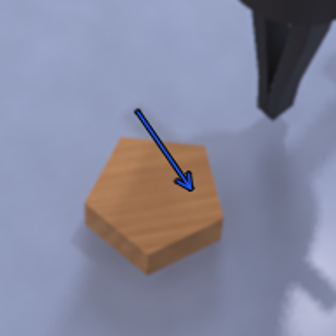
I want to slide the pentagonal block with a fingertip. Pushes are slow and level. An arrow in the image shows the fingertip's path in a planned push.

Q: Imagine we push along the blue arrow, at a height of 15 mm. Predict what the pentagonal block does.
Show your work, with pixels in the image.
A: The push goes from (137, 111) to (190, 188).
In the image, it goes mostly down.
The center of mass is at (155, 202). Projected to the push's height, it's at (156, 197).
The push's line passes right of the center of mass.
Pushing down, right of the center of mass, turns it clockwise.
Answer: It slides, and turns clockwise by about 35° (seen from above).
